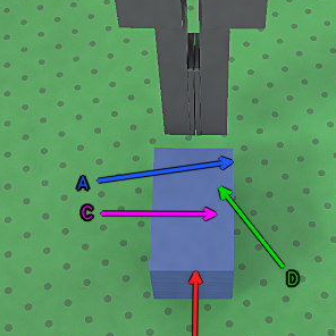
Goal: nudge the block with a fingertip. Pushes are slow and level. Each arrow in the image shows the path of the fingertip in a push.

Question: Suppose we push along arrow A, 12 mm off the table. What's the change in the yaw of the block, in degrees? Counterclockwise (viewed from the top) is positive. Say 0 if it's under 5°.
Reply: -56
